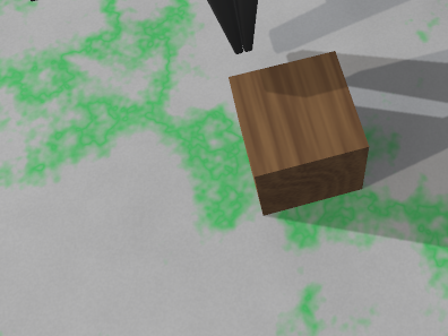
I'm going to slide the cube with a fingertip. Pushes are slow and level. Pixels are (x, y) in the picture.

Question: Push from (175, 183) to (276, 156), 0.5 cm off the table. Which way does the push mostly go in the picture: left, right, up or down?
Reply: right

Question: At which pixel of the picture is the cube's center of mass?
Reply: (298, 135)

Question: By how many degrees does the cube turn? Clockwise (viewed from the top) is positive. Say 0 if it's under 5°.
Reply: 0
